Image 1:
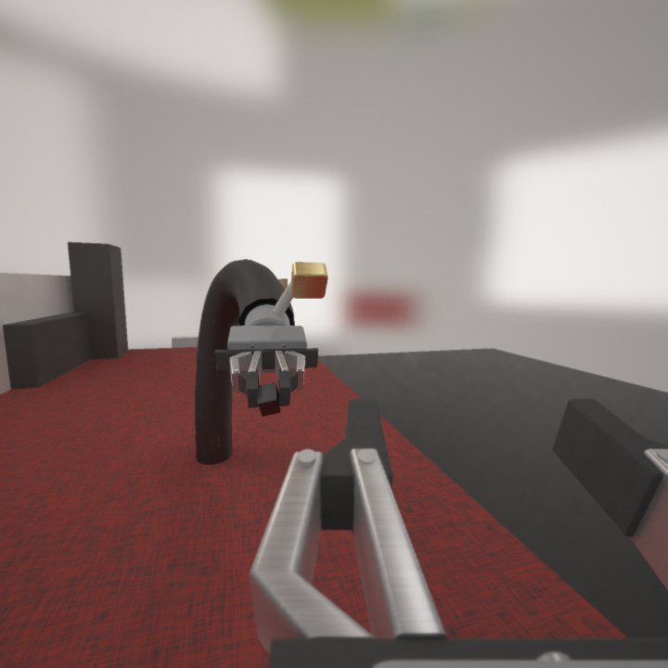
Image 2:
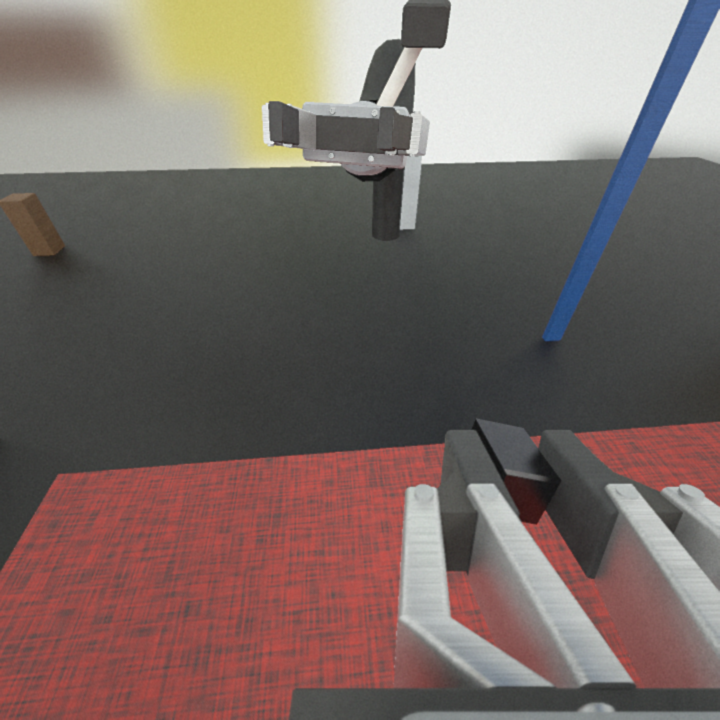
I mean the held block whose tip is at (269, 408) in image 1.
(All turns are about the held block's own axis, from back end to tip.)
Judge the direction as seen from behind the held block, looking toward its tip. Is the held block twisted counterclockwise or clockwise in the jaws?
clockwise
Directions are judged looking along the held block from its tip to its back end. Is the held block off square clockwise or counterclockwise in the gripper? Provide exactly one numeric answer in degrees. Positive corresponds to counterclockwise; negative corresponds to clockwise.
12.8
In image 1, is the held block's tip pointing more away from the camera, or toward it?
toward
